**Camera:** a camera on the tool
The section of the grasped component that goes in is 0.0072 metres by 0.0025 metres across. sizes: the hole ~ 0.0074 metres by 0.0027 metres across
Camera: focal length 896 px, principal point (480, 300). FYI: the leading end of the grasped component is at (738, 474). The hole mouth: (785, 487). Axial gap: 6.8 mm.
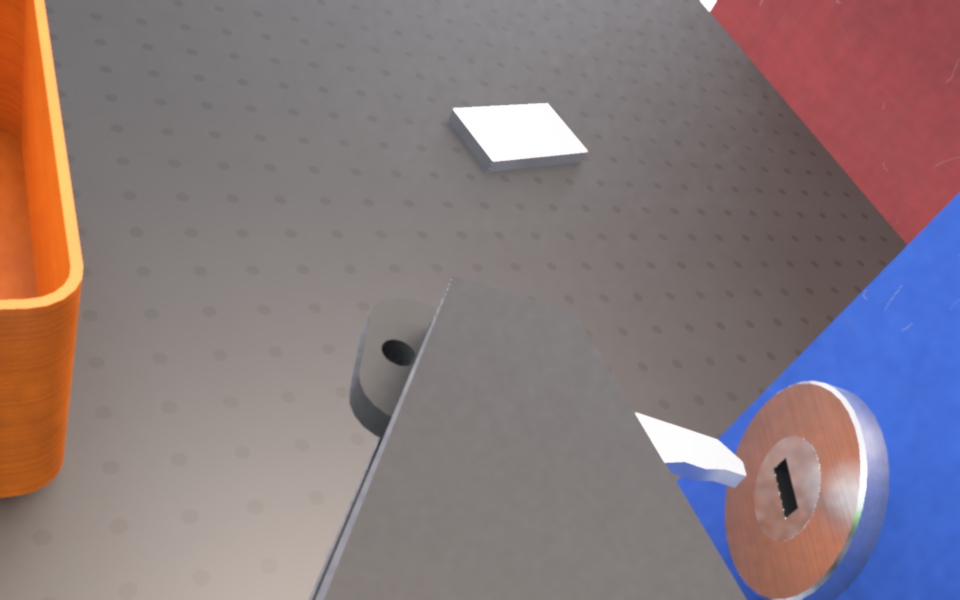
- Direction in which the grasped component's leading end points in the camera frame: [0.92, 0.32, 0.23]

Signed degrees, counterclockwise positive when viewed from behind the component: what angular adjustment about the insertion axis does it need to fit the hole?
-6.1

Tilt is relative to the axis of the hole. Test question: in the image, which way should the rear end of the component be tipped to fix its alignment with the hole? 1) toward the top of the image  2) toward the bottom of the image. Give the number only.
2
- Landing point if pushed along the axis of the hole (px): (785, 488)
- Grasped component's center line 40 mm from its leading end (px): (435, 377)
